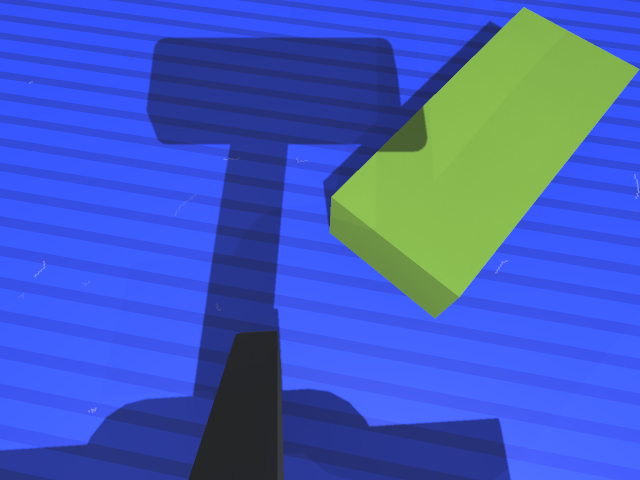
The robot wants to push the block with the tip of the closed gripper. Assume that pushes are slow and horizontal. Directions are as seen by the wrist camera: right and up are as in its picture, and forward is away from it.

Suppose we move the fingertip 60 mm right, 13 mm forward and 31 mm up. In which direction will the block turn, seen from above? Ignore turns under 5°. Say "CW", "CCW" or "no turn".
CCW

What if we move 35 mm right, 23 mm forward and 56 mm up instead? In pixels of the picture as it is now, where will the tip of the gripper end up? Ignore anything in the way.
(381, 148)
